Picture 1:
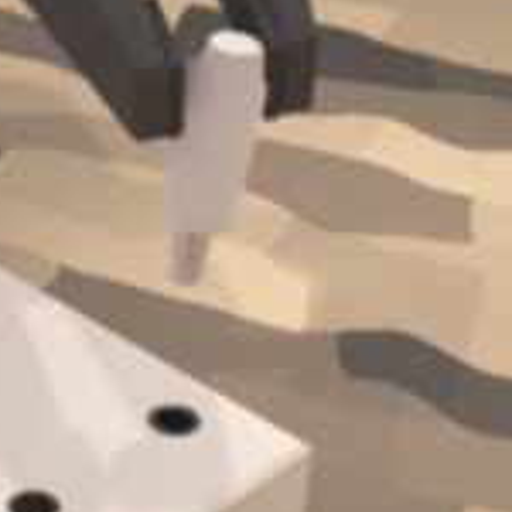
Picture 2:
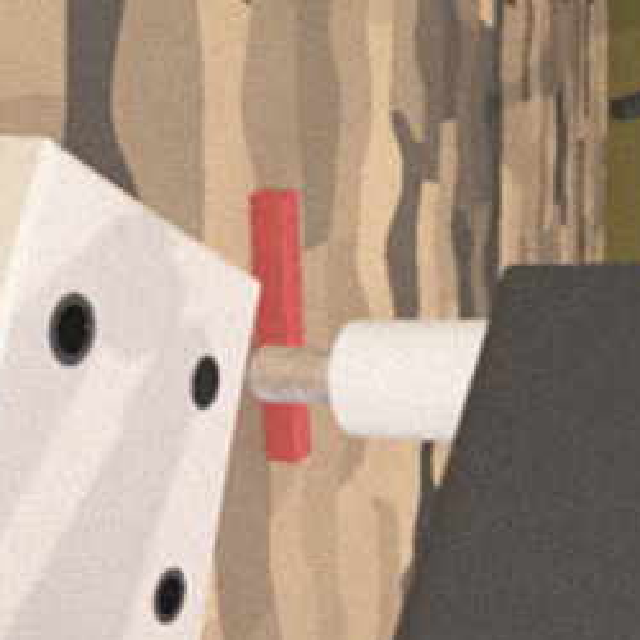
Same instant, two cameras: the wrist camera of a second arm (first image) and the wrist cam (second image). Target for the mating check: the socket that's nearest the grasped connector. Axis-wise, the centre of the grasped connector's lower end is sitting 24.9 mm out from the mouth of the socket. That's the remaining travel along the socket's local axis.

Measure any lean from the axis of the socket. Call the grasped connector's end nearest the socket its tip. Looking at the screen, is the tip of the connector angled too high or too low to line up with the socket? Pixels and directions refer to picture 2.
Too low
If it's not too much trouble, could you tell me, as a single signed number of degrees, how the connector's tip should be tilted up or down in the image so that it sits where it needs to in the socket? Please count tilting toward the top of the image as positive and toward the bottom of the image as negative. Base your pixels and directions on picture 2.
+4°
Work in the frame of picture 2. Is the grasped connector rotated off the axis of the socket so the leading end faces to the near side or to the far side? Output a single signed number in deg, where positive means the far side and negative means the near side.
6
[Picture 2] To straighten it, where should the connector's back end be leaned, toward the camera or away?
It should be leaned away from the camera.
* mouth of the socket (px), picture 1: [174, 420]
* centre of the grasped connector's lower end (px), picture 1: [182, 280]
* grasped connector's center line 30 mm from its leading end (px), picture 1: [224, 95]
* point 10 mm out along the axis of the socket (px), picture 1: [179, 367]
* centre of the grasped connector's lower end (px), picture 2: [259, 372]
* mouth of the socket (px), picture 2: [72, 329]
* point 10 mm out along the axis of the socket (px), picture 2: [142, 342]
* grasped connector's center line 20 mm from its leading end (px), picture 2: [448, 381]
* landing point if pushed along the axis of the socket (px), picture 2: [67, 339]
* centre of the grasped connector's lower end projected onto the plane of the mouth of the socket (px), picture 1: [170, 415]
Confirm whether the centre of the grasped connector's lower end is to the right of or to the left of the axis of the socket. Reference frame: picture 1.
left
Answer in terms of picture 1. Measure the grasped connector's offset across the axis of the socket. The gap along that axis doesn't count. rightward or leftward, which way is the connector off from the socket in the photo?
leftward
